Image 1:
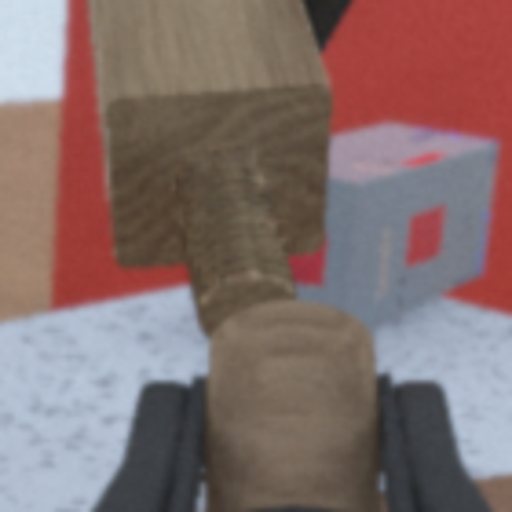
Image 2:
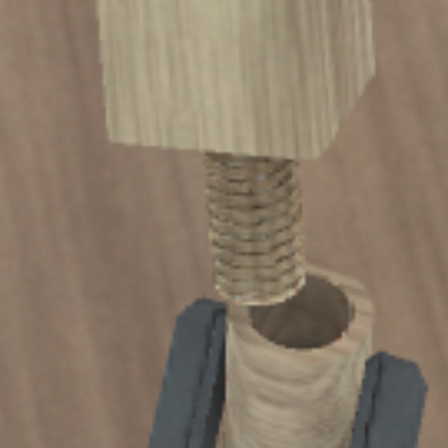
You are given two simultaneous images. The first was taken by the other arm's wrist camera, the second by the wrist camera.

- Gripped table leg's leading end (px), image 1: [248, 315]
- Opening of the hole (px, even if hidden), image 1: [292, 351]
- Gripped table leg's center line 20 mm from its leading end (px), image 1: [220, 180]
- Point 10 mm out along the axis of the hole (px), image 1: [292, 267]
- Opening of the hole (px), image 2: [300, 308]
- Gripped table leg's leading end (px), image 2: [260, 281]
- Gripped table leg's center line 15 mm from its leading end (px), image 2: [249, 147]
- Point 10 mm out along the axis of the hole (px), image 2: [303, 231]
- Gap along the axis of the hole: 3 mm
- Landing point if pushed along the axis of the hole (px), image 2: [260, 305]
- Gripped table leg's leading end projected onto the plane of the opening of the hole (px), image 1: [248, 343]
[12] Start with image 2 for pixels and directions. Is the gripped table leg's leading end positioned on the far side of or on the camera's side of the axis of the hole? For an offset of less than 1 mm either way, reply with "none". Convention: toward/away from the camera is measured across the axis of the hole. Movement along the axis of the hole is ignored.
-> none
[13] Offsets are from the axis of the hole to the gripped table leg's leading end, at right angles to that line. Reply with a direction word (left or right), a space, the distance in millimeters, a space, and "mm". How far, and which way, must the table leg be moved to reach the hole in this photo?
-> right 4 mm
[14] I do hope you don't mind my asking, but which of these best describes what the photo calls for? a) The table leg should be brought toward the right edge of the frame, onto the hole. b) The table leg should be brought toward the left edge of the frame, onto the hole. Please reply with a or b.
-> a
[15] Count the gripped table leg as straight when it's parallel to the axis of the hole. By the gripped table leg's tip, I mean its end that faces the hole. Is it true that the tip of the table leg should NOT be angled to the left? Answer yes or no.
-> no
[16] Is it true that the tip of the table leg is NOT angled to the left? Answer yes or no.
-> yes
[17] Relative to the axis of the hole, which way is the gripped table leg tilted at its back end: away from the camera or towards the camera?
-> Away
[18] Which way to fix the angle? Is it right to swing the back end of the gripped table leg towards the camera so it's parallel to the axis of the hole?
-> Yes
